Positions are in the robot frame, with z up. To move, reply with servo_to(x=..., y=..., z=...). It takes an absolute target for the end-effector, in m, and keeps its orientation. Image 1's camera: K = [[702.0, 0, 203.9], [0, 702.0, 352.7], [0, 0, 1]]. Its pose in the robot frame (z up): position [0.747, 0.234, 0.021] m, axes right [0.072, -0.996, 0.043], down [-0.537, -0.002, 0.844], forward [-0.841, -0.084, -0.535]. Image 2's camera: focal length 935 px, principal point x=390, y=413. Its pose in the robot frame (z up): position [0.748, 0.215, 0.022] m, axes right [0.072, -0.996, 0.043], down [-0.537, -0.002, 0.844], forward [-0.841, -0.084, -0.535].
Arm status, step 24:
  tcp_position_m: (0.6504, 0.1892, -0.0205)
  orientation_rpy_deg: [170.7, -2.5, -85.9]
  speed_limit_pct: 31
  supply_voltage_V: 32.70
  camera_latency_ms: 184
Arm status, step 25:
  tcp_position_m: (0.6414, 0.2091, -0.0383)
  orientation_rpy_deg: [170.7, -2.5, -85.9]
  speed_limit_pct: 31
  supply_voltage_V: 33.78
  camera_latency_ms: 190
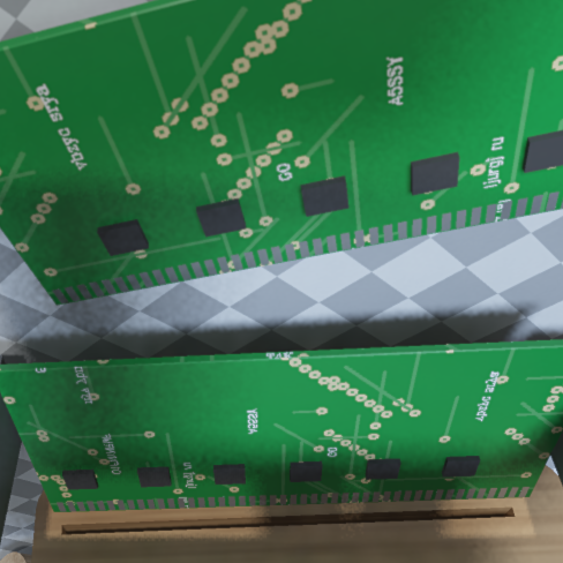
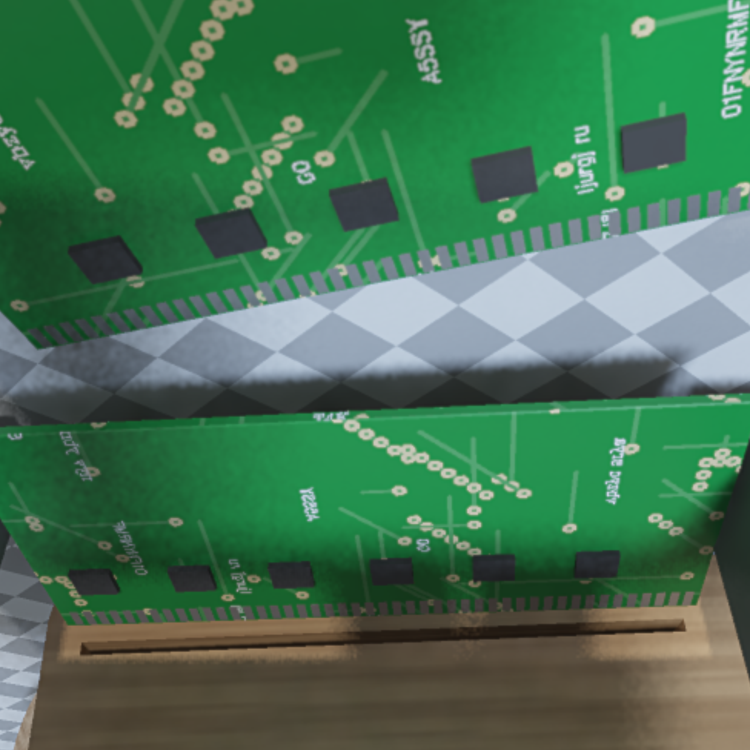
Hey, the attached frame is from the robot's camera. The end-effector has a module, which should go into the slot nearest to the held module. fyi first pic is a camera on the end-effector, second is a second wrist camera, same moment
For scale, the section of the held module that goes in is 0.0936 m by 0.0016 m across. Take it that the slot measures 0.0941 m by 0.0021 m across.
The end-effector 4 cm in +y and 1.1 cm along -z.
servo_to(x=0.6414, y=0.2491, z=-0.0493)

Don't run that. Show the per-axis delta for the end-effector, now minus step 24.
(-0.0090, 0.0199, -0.0178)

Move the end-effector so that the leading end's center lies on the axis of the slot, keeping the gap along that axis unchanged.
servo_to(x=0.6415, y=0.2078, z=-0.0371)
